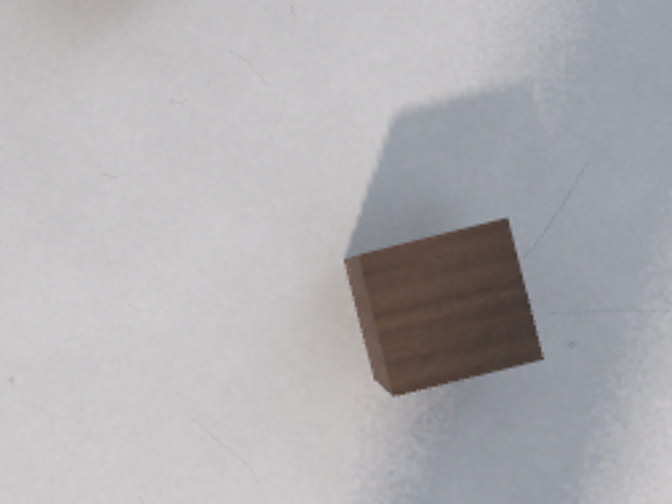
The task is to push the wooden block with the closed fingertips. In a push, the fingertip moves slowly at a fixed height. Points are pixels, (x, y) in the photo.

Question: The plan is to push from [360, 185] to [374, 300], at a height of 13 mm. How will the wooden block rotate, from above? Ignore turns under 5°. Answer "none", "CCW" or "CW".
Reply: CCW
